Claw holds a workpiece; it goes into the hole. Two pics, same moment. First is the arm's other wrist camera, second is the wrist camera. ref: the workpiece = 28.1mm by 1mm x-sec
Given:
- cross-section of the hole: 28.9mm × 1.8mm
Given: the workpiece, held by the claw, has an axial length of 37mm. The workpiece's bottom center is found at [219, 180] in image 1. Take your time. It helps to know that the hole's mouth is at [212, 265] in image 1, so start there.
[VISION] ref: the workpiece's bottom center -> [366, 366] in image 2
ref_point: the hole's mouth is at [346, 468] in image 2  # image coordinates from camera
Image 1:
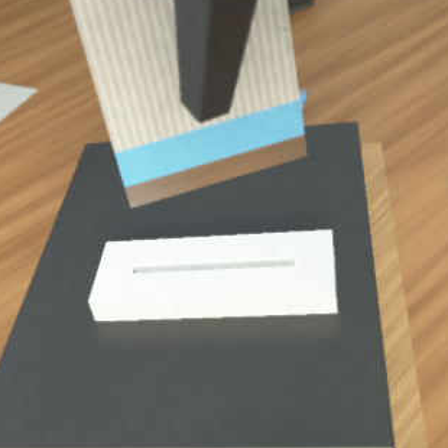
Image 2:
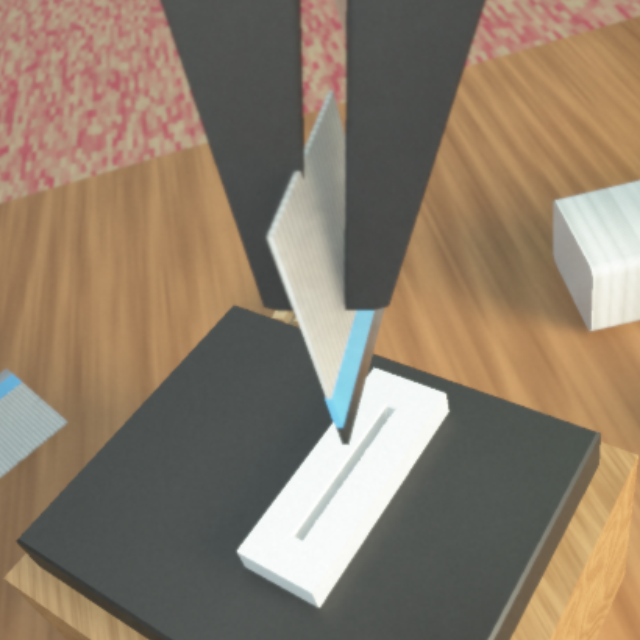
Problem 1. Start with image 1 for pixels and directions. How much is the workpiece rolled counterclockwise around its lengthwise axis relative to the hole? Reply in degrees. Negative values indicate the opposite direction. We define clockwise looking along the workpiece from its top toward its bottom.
20.4
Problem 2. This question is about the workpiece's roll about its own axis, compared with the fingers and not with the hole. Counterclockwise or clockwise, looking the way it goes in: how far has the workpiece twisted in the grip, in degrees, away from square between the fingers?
clockwise, 14.0 degrees
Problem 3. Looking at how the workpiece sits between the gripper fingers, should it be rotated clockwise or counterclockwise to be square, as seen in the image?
Counterclockwise
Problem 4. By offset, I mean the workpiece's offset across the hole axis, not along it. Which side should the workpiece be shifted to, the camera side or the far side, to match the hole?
The far side, 6.2 mm.
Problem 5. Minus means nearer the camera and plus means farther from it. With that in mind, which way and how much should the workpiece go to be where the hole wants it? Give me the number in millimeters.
+6.2 mm
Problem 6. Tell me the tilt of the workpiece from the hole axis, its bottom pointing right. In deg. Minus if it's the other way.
0.4
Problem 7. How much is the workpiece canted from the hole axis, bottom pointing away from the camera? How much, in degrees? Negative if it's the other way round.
-1.5
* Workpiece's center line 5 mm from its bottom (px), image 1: [213, 153]
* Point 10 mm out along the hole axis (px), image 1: [202, 222]
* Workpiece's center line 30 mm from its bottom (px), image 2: [317, 204]
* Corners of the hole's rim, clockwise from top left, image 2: [386, 404], [394, 408], [301, 540], [293, 535]
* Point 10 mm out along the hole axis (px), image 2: [334, 432]
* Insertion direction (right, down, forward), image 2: [0.20, 0.68, 0.71]
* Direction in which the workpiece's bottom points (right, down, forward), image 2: [0.22, 0.68, 0.70]
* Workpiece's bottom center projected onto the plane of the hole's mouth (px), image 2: [389, 455]
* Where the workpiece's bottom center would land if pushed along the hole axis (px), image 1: [240, 285]
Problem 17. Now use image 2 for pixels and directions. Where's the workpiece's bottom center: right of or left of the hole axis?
Right
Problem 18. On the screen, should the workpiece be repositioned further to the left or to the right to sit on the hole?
It should be repositioned further to the left.
